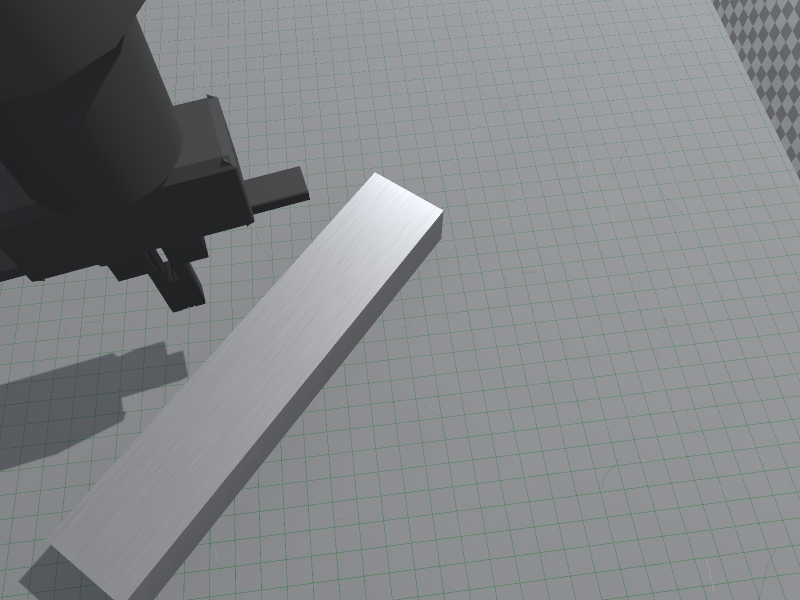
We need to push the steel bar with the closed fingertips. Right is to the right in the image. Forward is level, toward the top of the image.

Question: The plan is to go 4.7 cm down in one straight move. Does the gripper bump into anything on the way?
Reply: Yes
